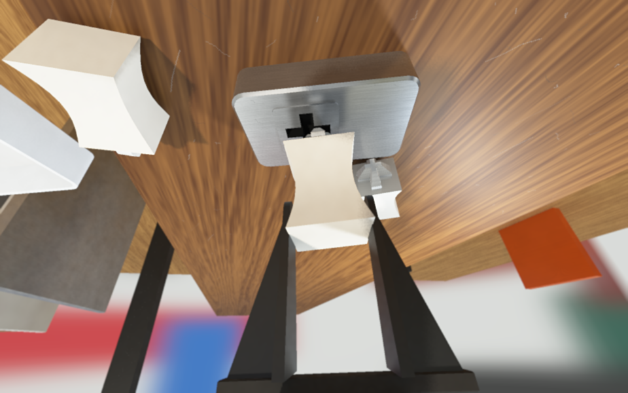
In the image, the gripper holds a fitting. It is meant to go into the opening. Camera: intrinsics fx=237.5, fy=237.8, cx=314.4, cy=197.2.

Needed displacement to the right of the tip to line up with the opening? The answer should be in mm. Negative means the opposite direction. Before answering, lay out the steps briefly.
Tip at (317,135), opening at (308,131)
Gap along the axis ≈ 1.6 mm
Pushed straight in, it lands at (317,133)
Its miss has a component of 9.1 px to the right
Scale that way ≈ 1.49 px/mm
Offset = 9.1 / 1.49 = 6.1 mm
Final answer: -6.1
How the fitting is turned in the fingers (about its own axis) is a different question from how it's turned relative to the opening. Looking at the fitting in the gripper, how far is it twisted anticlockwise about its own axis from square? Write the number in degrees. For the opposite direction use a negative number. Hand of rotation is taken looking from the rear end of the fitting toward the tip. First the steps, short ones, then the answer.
Across its tip, its midline runs from (307,136) to (327,134)
Square in the fingers, that would run from (307,136) to (327,134)
So it's rolled about 0°
Final answer: 0
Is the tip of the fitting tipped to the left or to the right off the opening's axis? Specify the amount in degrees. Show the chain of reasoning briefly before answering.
Tip at (317,135)
50 mm back along its center line: (326,200)
If it were straight, that would be at (321,199)
The difference has a component of 4.6 px to the right
At about 1.77 px/mm, that's 4.6 / 1.77 = 2.6 mm
Its rear end leans asin(2.6 / 50) = 3° that way, so its tip points to the left
Final answer: left, 3 degrees
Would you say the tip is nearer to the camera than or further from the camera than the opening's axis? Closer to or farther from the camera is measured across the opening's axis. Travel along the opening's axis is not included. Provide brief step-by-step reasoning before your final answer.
Tip at (317,135), opening at (308,131)
Gap along the axis ≈ 1.6 mm
Pushed straight in, it lands at (317,133)
Its miss has a component of 2.7 px further from the camera
Scale that way ≈ 1.12 px/mm
Offset = 2.7 / 1.12 = 2.4 mm
Final answer: further
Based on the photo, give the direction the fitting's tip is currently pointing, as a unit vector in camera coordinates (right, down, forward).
[-0.09, -0.86, 0.50]
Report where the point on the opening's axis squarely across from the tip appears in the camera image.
(308,133)
